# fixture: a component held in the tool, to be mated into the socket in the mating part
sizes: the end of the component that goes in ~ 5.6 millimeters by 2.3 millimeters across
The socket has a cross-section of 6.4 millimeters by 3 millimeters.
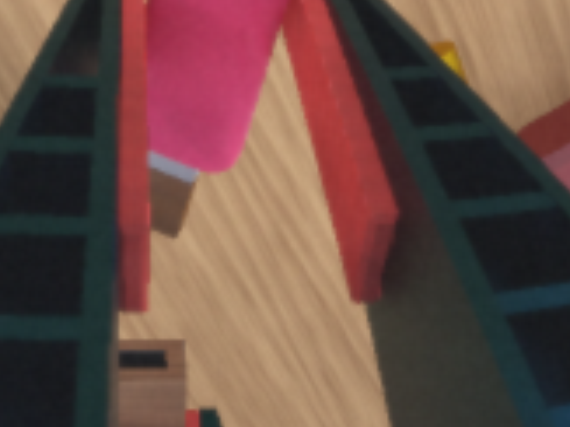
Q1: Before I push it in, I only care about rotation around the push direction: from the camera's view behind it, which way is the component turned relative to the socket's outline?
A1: Clockwise

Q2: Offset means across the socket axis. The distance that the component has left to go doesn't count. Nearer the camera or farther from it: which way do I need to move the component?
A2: Farther from it.

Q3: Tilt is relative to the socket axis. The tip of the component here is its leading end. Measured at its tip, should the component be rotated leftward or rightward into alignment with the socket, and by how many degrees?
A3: Rightward, 10.4°

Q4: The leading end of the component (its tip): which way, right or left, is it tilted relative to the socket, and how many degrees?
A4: Left, 10.4°

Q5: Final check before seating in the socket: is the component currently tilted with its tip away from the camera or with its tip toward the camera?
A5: It is tilted with its tip 5.7° away from the camera.

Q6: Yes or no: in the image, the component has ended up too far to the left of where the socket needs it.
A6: No

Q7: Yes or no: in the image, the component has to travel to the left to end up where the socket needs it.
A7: Yes
